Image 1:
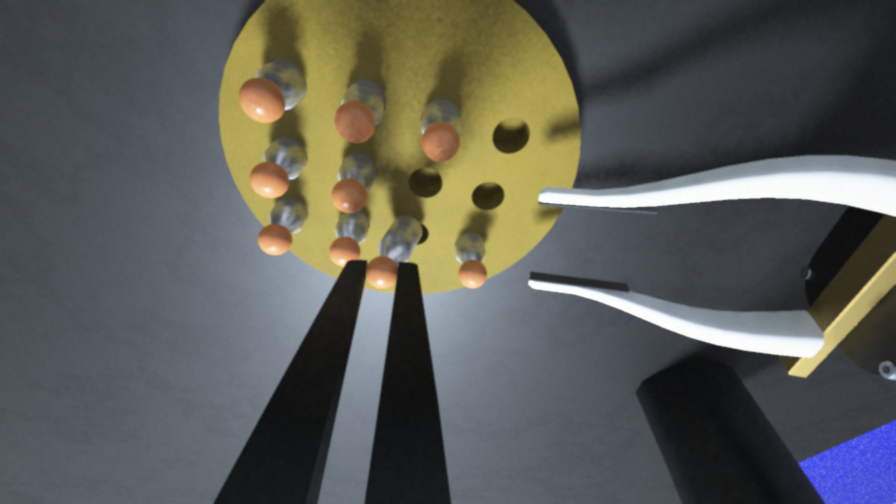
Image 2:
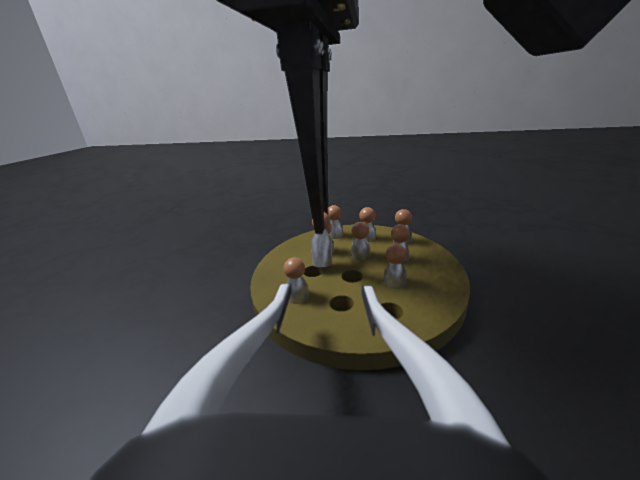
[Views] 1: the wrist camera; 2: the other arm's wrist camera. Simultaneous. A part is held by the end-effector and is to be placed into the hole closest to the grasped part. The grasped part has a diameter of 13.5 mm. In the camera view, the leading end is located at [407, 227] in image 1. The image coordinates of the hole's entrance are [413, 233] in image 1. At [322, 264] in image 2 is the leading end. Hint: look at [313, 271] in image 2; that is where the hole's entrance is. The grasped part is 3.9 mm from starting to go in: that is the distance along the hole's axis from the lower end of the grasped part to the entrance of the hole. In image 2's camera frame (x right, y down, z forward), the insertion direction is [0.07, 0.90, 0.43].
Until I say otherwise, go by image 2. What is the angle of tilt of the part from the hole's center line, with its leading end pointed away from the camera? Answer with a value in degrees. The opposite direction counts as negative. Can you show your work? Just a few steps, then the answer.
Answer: If it were straight, the part would be seen about 57° from end-on
It's seen about 72° from end-on
Its tail end leans 72 - 57 = 15° farther from the camera, so its leading end points closer to the camera
So: -15

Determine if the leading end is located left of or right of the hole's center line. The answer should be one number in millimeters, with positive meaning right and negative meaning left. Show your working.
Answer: Leading end at [322, 264], hole at [313, 271]
Gap along the axis ≈ 3.9 mm
Pushed straight in, it lands at [322, 269]
Its miss has a component of 9.5 px right
Scale that way ≈ 1.49 px/mm
Offset = 9.5 / 1.49 = 6.4 mm
So: 6.4

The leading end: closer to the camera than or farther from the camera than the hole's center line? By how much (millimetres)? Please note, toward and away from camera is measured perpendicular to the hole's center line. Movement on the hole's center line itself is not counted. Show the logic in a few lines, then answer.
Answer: Image 2: leading end at [322, 264], hole at [313, 271]
Image 1: leading end at [407, 227], hole at [413, 233]
Let g be the gap along the axis, d the offset away from image 2's camera, and s the offset to the right in image 2
s ≈ 6.4 mm
In image 2 it looks 3.7 mm out along the axis: 0.83 g + 0.56 d - 0.01 s = 3.7
In image 1 it looks -2.8 mm across the axis (right is positive): -0.96 d - 0.27 s = -2.8
Solving: g = 3.8 mm, d = 1.1 mm
So: 1.1 mm farther
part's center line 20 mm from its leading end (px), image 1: [391, 256]
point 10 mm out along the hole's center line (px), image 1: [412, 247]
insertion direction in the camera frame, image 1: [0.00, -0.65, 0.76]
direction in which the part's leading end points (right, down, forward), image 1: [0.25, -0.61, 0.75]
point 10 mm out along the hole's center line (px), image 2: [311, 258]
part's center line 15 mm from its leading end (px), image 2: [321, 242]
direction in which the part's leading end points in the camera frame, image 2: [0.02, 0.98, 0.19]
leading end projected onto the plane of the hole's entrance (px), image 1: [408, 222]
